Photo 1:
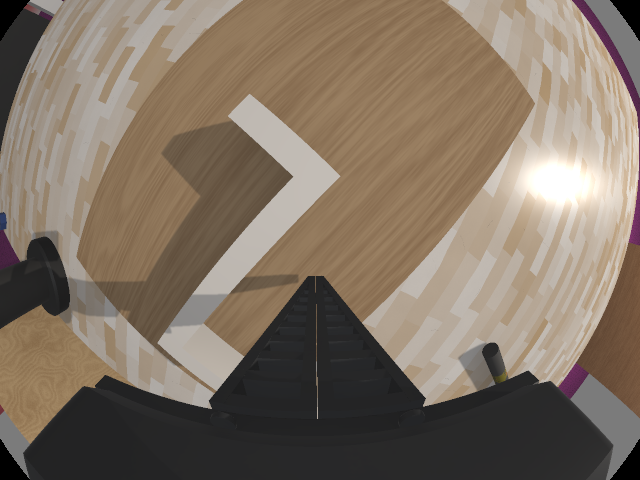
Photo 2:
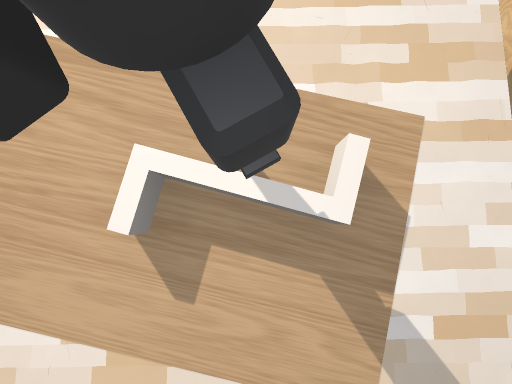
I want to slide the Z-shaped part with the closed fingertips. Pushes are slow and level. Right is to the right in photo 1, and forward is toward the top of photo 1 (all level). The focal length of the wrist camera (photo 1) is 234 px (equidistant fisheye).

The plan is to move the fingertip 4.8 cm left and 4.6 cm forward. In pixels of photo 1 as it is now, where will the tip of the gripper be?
[229, 201]

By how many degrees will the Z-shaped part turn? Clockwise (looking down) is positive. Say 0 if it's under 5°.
-26
